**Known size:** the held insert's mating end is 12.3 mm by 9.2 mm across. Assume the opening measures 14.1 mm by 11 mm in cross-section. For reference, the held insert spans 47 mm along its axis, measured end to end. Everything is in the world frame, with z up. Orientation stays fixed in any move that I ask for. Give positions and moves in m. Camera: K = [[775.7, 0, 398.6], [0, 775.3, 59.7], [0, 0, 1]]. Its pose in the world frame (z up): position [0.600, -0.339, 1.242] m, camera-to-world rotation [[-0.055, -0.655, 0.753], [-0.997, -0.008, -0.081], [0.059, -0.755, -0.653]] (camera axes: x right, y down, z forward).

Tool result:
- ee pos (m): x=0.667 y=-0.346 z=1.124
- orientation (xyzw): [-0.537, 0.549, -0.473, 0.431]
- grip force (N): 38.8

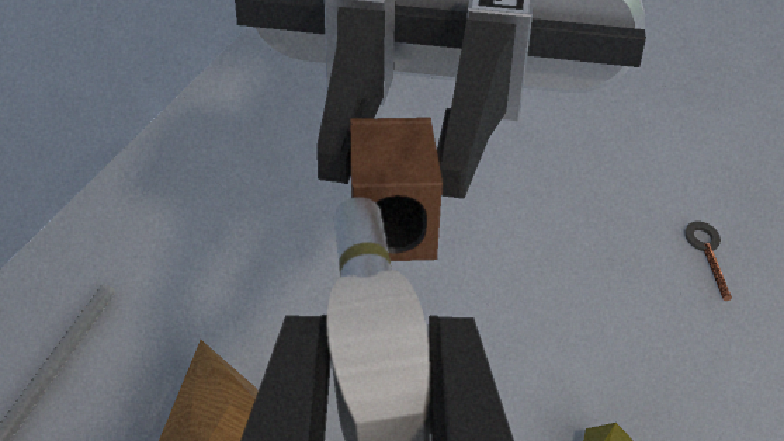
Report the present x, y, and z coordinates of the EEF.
x=0.667 y=-0.346 z=1.124

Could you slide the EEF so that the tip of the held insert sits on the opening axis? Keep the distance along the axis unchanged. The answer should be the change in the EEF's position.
x=-0.001 y=-0.008 z=-0.003
